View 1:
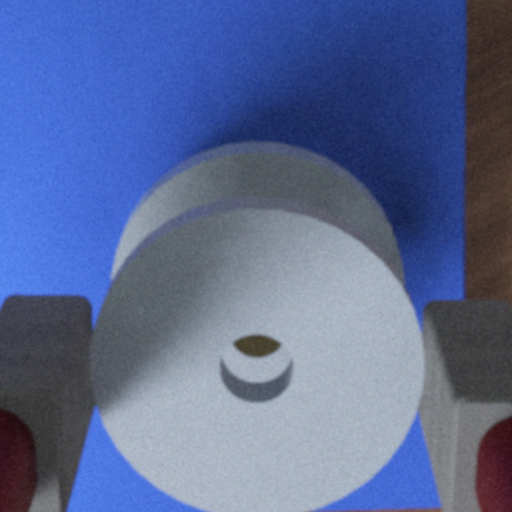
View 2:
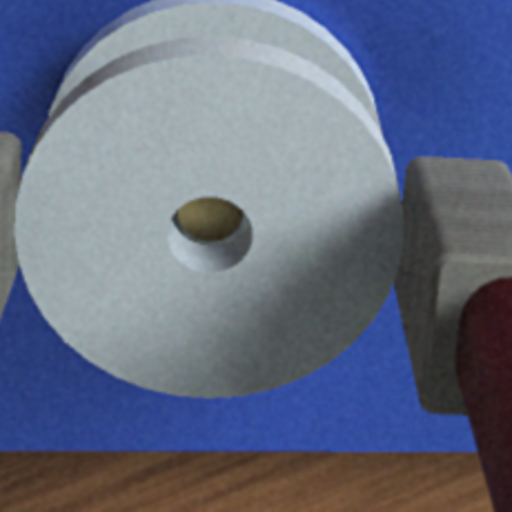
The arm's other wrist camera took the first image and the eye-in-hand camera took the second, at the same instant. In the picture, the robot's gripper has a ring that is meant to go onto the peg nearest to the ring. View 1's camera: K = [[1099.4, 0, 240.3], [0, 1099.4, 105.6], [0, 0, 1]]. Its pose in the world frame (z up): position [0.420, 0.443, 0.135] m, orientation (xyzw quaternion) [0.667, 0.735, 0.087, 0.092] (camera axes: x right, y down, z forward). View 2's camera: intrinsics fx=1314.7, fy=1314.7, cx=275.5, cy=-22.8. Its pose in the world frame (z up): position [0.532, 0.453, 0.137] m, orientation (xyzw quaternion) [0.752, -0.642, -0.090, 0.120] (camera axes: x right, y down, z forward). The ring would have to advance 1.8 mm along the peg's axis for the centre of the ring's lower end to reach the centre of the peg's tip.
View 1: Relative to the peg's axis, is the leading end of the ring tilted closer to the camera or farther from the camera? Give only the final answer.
farther

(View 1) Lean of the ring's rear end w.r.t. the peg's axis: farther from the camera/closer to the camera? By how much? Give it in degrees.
2.0 deg closer

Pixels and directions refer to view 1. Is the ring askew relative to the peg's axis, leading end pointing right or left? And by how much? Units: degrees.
0.1 deg right

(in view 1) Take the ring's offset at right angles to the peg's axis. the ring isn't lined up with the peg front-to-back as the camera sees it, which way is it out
back, away from the camera

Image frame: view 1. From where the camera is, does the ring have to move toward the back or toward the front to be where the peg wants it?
front
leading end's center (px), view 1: x=256, y=349
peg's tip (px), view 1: x=257, y=332
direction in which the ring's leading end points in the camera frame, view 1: [0.02, -0.22, 0.98]
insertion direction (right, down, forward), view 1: [0.02, -0.25, 0.97]
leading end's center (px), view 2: x=211, y=209
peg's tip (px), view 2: x=210, y=212
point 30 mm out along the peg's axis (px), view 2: x=199, y=402
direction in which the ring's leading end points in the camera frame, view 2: [-0.02, -0.33, 0.94]
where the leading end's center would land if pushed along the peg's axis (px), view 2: x=212, y=200
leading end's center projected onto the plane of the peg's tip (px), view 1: x=256, y=342
